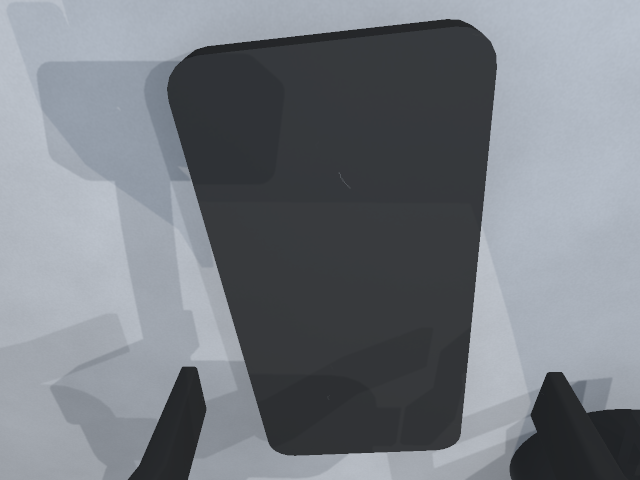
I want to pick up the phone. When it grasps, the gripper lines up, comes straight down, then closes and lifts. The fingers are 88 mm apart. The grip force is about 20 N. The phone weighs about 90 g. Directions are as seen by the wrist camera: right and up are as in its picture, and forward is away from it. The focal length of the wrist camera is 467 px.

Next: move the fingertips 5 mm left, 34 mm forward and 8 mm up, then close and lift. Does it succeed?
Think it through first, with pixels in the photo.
Open fingertips: [213, 332] and [475, 335]
Their height above the table: 6 mm
Way in: clear.
The fingers overlap it by 3 mm from their tips.
Width at the pads: 76 mm
Once gripped, the pads press on it about 5° from head-on.
Weight: about 90 g
Center of mass: [349, 299], 14 mm horizontally from the middle of where it's gripped
The pads can hold that.
Answer: Yes

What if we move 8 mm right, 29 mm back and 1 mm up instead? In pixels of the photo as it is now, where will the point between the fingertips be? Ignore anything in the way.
[423, 436]

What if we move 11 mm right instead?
[409, 392]
